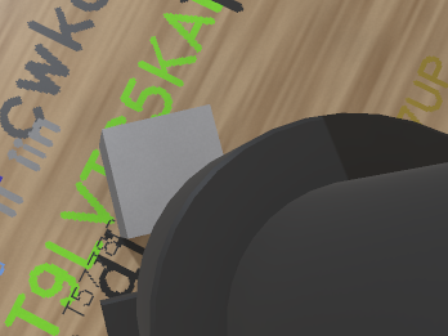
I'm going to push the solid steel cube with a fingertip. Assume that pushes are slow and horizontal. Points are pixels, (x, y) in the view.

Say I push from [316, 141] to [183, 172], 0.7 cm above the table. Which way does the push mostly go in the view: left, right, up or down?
left

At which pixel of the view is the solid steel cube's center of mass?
[161, 176]

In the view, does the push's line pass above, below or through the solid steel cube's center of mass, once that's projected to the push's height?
Through it

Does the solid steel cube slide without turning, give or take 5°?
Yes.
